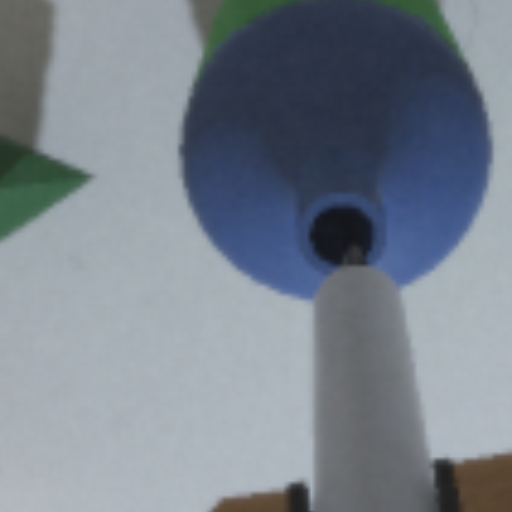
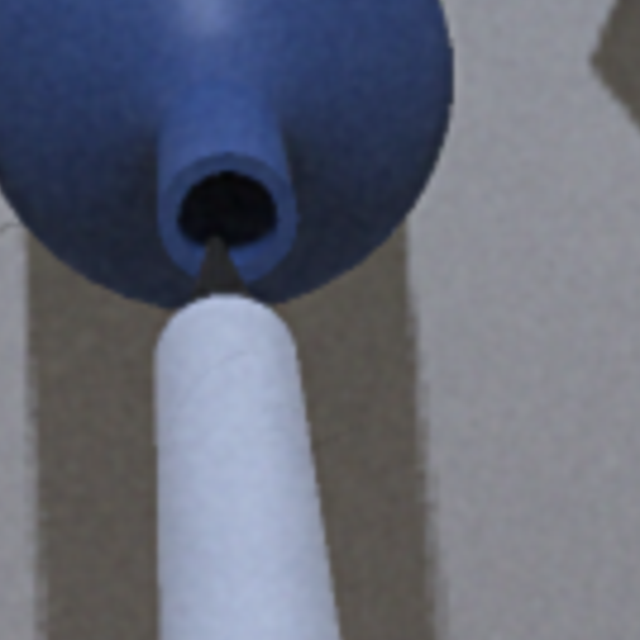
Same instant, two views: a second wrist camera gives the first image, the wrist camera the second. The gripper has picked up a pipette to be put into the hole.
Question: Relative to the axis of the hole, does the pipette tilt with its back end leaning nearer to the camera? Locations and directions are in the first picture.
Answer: Yes

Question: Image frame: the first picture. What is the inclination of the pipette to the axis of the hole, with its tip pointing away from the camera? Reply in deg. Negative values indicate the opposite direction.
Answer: 2

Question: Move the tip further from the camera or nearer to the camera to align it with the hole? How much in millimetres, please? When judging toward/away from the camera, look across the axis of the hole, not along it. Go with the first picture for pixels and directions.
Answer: 0 mm
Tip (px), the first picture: (353, 250)
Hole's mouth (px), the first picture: (342, 235)
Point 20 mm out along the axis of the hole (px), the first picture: (346, 294)
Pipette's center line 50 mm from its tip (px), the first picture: (368, 422)
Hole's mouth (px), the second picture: (227, 219)
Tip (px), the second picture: (215, 245)
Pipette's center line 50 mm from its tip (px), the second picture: (245, 591)
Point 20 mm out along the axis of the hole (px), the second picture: (239, 316)
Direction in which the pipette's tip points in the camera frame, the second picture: [0.01, -0.25, 0.97]
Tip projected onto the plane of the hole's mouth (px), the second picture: (213, 218)
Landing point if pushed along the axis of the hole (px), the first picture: (351, 234)
